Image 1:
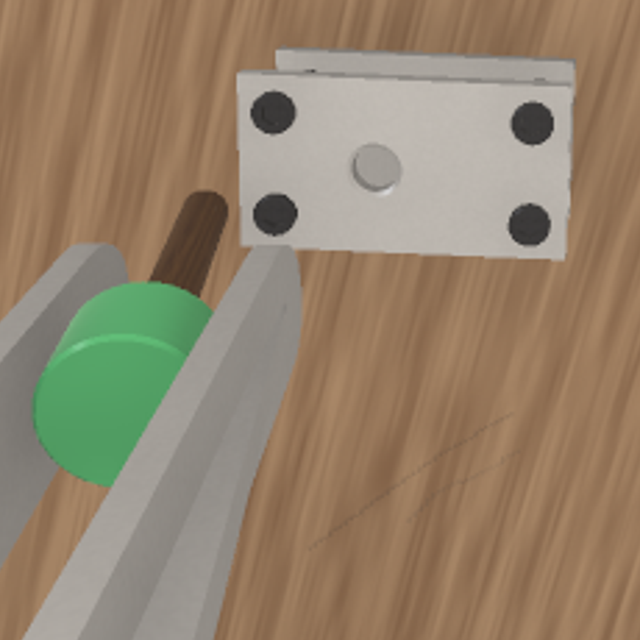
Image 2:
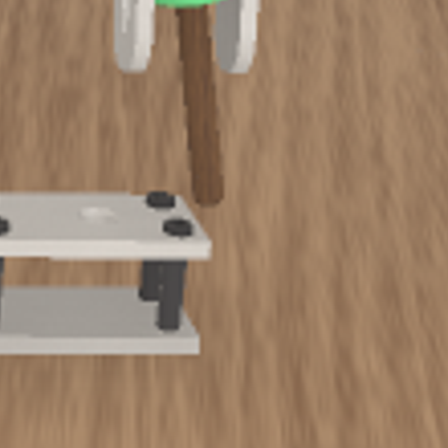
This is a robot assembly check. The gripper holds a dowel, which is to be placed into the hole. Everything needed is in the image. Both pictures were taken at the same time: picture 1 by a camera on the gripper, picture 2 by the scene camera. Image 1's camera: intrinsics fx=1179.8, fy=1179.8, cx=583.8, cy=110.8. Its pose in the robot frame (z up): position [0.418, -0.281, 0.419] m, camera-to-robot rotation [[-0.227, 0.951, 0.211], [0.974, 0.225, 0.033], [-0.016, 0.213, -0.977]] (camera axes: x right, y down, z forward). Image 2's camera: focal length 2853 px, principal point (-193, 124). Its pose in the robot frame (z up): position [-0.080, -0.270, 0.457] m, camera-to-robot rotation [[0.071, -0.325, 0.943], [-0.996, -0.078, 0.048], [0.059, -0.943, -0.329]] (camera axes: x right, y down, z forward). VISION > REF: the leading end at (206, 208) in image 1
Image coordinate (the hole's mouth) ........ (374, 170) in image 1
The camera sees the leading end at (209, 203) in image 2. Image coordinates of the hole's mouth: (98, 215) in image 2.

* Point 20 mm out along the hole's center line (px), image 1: (345, 210)
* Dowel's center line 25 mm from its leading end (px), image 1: (178, 279)
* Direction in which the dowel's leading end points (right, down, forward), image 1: [-0.16, -0.29, 0.94]
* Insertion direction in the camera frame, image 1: [0.02, -0.21, 0.98]
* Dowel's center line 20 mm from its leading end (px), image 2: (201, 111)
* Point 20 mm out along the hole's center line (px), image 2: (108, 124)
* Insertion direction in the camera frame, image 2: [-0.06, 0.94, 0.33]
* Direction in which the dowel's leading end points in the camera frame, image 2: [0.12, 0.95, 0.28]
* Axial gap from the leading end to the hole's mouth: 1 mm
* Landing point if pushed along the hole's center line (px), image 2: (209, 205)
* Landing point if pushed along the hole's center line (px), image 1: (207, 207)

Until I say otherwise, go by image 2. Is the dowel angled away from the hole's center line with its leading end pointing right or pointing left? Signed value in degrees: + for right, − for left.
11

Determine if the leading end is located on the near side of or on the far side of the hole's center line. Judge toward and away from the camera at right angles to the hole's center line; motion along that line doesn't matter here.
Far side

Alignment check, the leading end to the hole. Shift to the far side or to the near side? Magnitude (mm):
Near side, 13 mm
